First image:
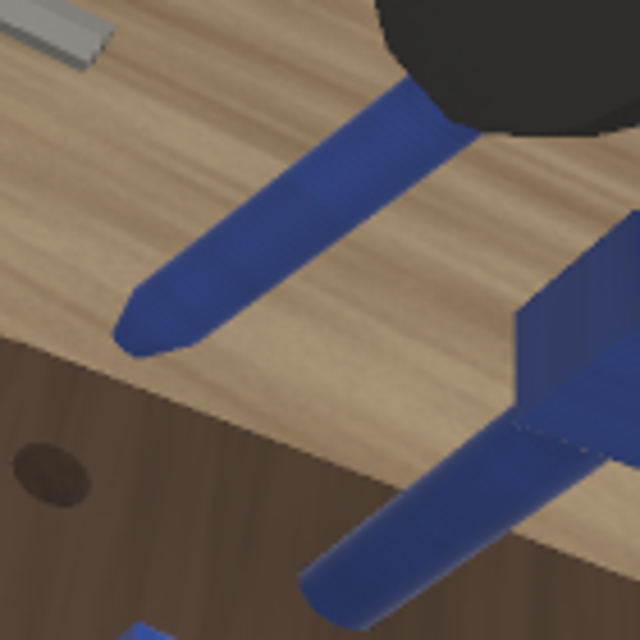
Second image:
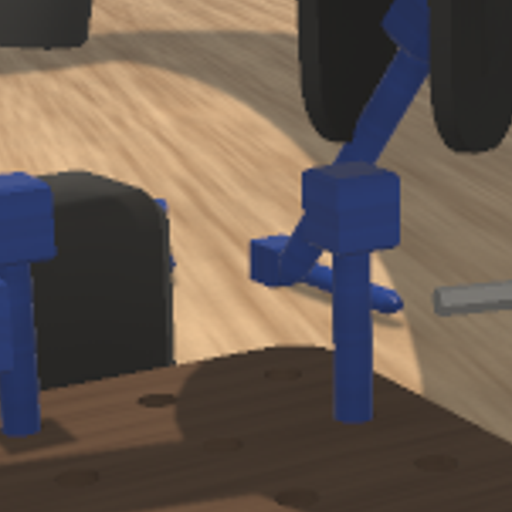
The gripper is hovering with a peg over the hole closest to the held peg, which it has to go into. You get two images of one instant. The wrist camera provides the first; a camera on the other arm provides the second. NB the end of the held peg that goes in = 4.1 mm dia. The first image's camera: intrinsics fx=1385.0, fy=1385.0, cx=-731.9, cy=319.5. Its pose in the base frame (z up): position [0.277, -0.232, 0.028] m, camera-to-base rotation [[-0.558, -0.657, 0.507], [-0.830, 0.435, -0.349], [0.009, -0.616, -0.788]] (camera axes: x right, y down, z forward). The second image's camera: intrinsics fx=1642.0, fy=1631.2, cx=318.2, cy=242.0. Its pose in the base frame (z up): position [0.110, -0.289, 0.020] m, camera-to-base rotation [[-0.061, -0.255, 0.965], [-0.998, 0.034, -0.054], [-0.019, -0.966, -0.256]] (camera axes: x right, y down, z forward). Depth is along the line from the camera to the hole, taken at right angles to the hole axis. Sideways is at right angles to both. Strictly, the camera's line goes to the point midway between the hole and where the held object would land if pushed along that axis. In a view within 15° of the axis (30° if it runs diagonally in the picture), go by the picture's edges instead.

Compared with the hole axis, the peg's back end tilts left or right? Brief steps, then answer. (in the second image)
Leading end at x=284, y=281
30 mm back along its center line: x=417, y=56
If it were straight, that would be at x=278, y=16
The difference has a component of 136.8 px right
At about 9.29 px/mm, that's 136.8 / 9.29 = 14.7 mm
Its back end leans asin(14.7 / 30) = 29° that way, so its leading end points left
Answer: right
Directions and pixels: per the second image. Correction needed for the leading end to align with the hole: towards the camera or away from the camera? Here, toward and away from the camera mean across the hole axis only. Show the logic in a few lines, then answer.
The second image: leading end at x=284, y=281, hole at x=282, y=374
The first image: leading end at x=125, y=345, hole at x=51, y=474
Let g be the gap along the axis, d the offset away from the second image's camera, and s the offset to the right in the second image
s ≈ 0.5 mm
In the second image it looks 10.5 mm out along the axis: 0.94 g + 0.33 d = 10.5
In the first image it looks -1.3 mm across the axis (right is positive): -0.98 d + 0.18 s = -1.3
Solving: g = 10.7 mm, d = 1.4 mm
Answer: towards
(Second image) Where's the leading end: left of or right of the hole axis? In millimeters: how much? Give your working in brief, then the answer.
Leading end at x=284, y=281, hole at x=282, y=374
Gap along the axis ≈ 10.7 mm
Pushed straight in, it lands at x=287, y=370
Its miss has a component of 4.4 px right
Scale that way ≈ 8.77 px/mm
Offset = 4.4 / 8.77 = 0.5 mm
Answer: 0.5 mm right
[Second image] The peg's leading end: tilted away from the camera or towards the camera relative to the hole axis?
away
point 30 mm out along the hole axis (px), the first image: x=375, y=98
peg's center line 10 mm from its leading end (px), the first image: x=296, y=216
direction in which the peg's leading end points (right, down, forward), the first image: [-0.49, 0.65, 0.58]
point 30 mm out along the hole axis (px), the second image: x=276, y=115
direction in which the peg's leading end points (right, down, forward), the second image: [-0.48, 0.82, 0.33]
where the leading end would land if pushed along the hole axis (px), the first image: x=37, y=453
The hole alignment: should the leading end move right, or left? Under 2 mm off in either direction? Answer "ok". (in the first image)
ok
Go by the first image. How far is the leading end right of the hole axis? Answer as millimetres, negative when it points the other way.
-1.3
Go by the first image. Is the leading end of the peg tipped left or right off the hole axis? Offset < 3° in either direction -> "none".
left
